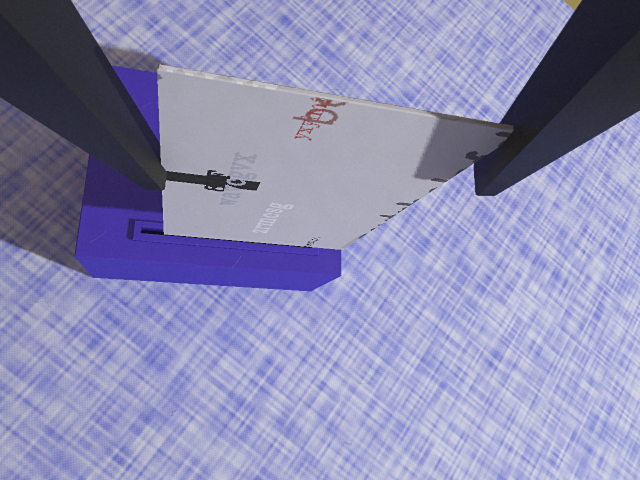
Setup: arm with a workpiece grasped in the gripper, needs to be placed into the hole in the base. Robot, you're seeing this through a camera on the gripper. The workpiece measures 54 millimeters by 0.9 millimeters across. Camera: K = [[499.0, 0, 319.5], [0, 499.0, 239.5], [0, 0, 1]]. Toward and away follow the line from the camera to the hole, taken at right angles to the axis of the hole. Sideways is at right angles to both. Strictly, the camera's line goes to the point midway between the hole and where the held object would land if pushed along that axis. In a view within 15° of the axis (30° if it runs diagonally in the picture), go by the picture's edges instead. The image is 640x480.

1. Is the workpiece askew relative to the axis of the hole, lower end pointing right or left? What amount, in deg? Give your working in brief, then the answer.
Lower end at (257, 241)
50 mm back along its center line: (297, 185)
If it were straight, that would be at (297, 186)
The difference has a component of 0.6 px left
At about 4.83 px/mm, that's 0.6 / 4.83 = 0.1 mm
Its rear end leans asin(0.1 / 50) = 0° that way
Final answer: 0 deg
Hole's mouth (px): (230, 238)
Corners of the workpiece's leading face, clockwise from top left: (169, 231), (338, 246), (338, 249), (168, 234)
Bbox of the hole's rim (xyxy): [141, 227, 311, 248]
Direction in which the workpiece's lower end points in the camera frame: [-0.28, 0.23, 0.93]
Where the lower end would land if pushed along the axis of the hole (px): (251, 249)
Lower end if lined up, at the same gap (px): (235, 228)
